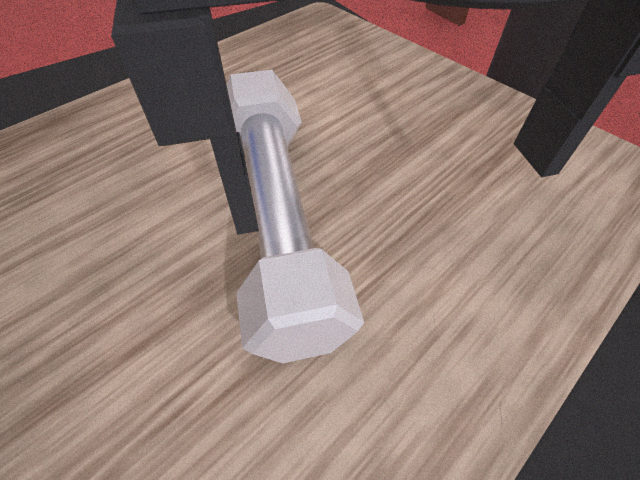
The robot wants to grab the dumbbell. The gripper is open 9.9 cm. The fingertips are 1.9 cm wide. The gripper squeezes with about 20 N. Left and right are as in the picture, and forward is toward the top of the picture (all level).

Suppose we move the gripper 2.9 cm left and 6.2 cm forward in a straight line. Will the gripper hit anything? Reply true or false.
false
